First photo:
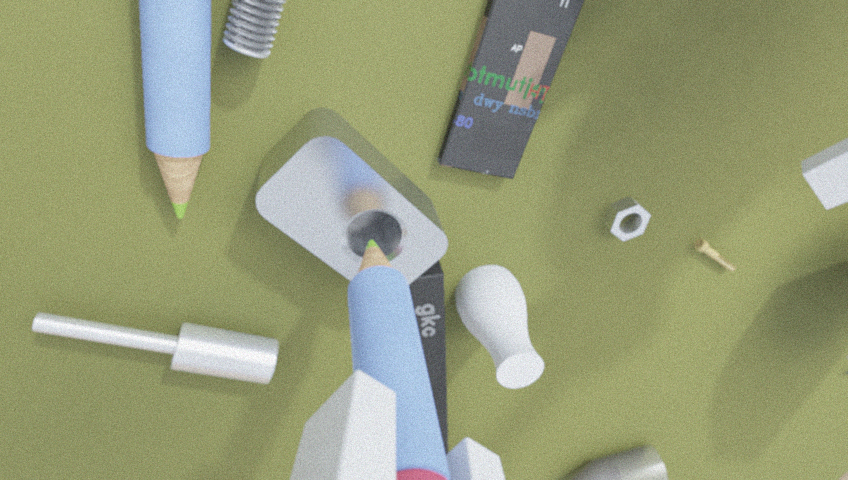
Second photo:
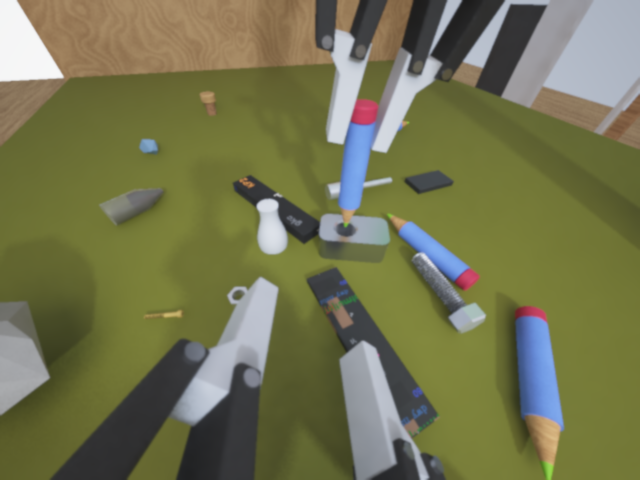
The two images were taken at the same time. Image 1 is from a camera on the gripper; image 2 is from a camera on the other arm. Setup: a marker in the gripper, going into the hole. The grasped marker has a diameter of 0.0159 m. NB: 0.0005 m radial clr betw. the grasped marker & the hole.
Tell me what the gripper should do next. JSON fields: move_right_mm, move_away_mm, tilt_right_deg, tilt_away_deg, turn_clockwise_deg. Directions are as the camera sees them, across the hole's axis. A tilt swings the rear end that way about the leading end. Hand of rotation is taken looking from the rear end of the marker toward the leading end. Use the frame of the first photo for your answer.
{"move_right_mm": 1.2, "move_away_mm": -1.1, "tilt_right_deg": 1, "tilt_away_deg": 0, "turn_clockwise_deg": 0}

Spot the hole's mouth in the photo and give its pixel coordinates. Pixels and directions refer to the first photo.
[374, 238]

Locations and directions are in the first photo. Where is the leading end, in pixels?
[371, 242]

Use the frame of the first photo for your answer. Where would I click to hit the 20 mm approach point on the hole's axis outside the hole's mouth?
[382, 278]

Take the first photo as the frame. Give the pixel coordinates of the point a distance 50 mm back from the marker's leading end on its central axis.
[389, 365]

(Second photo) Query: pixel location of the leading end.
[345, 226]

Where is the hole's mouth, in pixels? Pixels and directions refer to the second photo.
[345, 228]

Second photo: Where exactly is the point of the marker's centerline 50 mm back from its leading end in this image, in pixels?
[354, 169]

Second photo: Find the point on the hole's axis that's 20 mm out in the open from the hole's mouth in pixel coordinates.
[348, 208]

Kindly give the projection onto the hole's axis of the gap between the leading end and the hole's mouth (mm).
0 mm

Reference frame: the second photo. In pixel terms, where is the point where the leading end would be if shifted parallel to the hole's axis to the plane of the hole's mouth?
[345, 226]

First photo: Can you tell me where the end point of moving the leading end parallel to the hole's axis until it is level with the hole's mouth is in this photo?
[371, 242]
